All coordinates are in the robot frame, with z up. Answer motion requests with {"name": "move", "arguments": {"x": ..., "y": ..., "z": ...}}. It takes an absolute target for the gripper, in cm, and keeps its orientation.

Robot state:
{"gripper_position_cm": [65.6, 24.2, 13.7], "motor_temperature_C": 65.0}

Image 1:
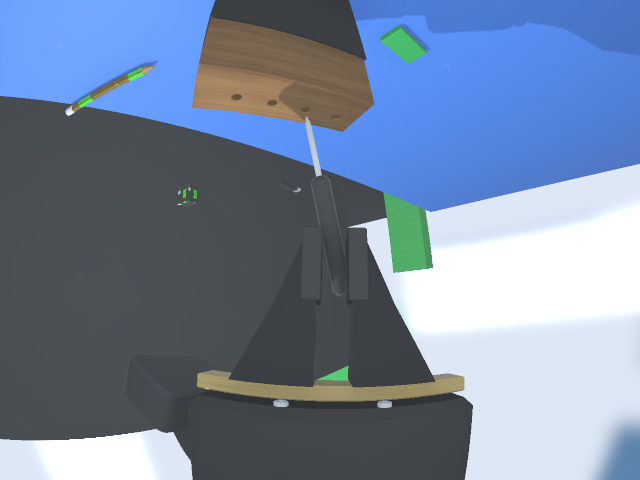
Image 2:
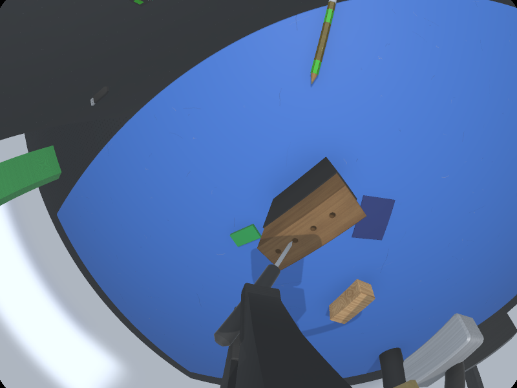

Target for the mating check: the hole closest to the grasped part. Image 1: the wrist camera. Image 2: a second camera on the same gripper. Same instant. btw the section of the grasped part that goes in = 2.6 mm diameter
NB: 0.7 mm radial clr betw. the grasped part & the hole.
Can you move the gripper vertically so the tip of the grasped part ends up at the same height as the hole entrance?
{"name": "move", "arguments": {"x": 65.6, "y": 24.2, "z": 13.5}}
